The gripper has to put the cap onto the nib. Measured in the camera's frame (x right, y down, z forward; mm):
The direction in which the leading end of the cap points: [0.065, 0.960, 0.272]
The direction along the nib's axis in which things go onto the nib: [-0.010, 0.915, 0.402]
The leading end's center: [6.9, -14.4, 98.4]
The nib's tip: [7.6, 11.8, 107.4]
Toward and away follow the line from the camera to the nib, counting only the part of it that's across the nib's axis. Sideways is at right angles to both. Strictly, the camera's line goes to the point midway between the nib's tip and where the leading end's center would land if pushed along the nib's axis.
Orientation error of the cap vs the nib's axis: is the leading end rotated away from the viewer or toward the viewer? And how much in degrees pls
toward, 8°
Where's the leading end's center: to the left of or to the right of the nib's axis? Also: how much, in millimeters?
left, 1.1 mm
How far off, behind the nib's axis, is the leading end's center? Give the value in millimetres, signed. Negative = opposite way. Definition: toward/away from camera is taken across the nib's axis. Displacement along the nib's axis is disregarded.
2.2
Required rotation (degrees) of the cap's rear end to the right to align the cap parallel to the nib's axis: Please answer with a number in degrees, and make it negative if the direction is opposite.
5
